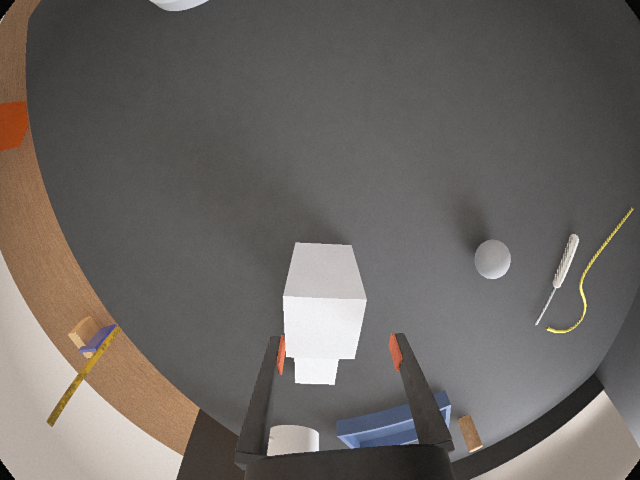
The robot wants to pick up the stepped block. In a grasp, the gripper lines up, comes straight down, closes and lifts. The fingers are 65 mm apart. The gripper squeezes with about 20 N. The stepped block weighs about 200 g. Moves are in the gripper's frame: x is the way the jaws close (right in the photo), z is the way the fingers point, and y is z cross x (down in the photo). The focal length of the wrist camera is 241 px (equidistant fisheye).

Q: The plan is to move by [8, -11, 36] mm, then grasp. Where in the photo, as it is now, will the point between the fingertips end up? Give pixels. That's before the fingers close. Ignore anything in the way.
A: [346, 294]

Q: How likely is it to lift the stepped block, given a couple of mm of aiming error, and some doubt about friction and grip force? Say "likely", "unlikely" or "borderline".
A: unlikely
